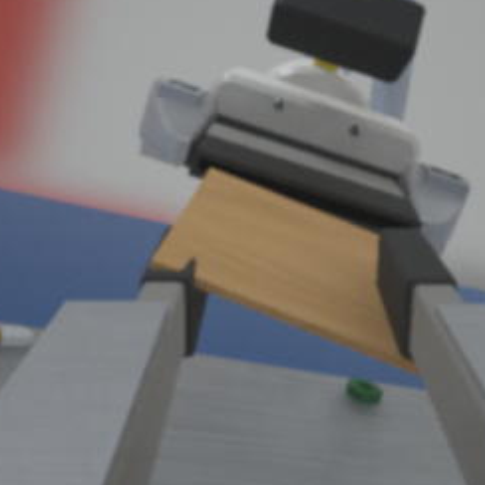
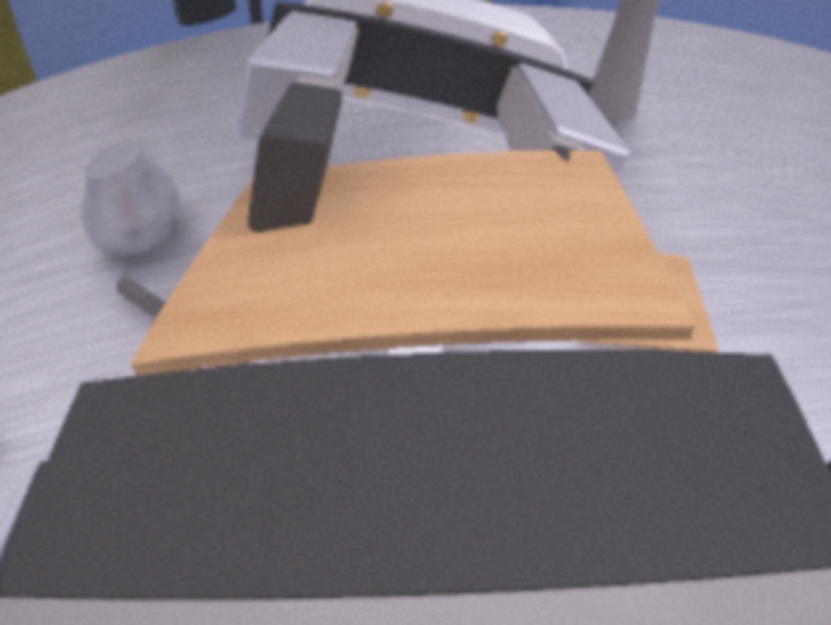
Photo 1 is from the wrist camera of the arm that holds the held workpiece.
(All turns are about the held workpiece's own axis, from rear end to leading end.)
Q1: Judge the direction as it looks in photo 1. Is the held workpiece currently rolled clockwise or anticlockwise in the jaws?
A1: clockwise
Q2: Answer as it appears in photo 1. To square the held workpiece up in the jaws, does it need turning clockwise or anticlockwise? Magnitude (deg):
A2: anticlockwise, 20.9°
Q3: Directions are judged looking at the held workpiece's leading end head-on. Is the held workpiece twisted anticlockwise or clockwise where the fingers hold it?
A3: anticlockwise
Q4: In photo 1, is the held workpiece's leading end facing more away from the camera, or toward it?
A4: away
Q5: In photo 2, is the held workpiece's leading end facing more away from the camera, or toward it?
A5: toward
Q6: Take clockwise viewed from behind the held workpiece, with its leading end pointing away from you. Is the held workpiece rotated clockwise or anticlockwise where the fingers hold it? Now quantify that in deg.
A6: clockwise, 20.9°
